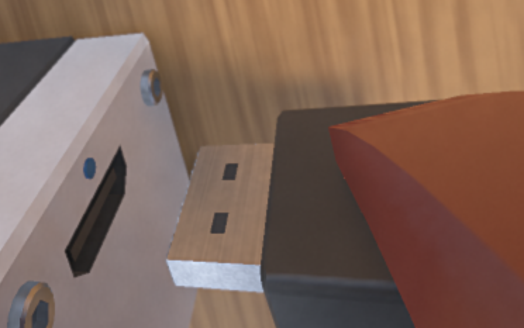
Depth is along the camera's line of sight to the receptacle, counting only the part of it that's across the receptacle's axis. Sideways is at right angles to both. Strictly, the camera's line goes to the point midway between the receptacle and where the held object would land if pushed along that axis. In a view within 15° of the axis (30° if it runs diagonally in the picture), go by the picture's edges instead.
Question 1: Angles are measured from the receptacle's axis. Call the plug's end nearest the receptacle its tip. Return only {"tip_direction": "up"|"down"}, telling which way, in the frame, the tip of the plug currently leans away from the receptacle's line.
{"tip_direction": "down"}
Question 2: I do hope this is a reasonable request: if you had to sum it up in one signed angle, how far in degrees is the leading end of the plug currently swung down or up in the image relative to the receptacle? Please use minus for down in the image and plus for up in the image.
-2°
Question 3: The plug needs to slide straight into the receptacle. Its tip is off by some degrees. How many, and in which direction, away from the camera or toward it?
2 degrees, away from the camera.
